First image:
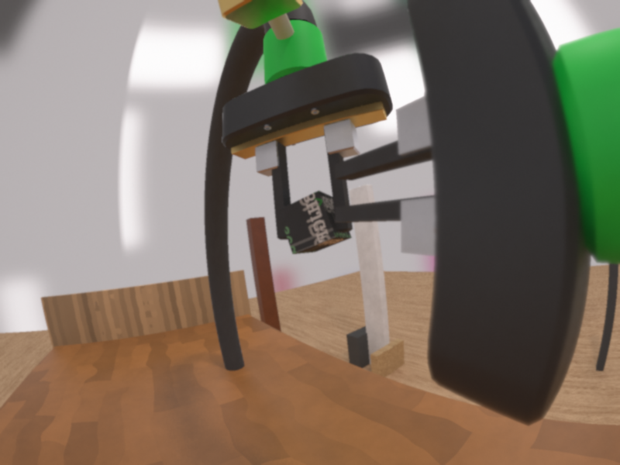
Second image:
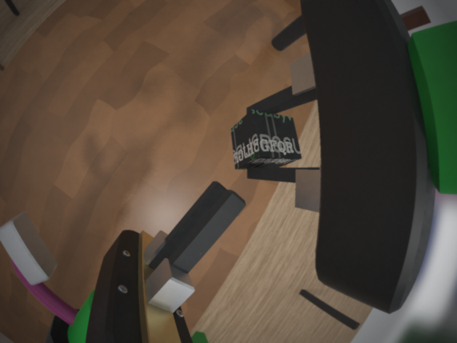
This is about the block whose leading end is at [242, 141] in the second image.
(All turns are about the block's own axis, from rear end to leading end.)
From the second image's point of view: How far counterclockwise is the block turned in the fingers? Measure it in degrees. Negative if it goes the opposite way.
14
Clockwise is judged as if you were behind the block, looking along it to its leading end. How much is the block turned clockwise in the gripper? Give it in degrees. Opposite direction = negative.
14
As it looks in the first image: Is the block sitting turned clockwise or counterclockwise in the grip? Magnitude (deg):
Counterclockwise, 14°
